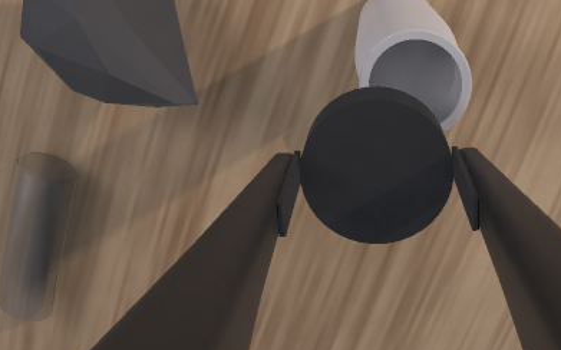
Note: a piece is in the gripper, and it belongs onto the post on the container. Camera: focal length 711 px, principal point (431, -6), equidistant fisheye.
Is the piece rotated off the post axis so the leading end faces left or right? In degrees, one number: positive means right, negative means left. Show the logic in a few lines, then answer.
Leading end at (376, 155)
10 mm back along its center line: (376, 169)
If it were straight, that would be at (376, 169)
The difference has a component of 0.0 px right
At about 4.71 px/mm, that's 0.0 / 4.71 = 0.0 mm
Its back end leans asin(0.0 / 10) = 0° that way
Answer: 0

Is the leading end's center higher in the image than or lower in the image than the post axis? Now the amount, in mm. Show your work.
Leading end at (376, 155), post at (415, 85)
Gap along the axis ≈ 4.4 mm
Pushed straight on, it lands at (375, 149)
Its miss has a component of 63.6 px down in the image
Scale that way ≈ 4.19 px/mm
Offset = 63.6 / 4.19 = 15.2 mm
Answer: lower, 15.2 mm

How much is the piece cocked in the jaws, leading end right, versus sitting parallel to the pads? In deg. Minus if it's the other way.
0
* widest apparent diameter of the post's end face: 110 px
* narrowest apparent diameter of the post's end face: 106 px
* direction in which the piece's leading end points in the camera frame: [-0.09, -0.08, 0.99]
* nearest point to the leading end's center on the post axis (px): (416, 89)
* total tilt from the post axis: 0°
